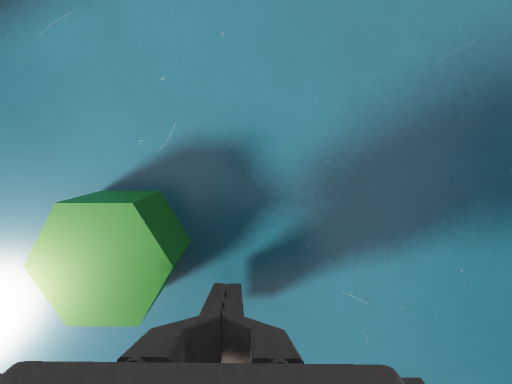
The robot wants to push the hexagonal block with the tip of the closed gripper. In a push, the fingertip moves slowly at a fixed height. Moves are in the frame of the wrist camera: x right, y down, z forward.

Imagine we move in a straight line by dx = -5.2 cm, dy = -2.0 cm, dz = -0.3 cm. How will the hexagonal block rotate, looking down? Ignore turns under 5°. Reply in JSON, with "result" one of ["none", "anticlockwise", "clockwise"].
{"result": "clockwise"}
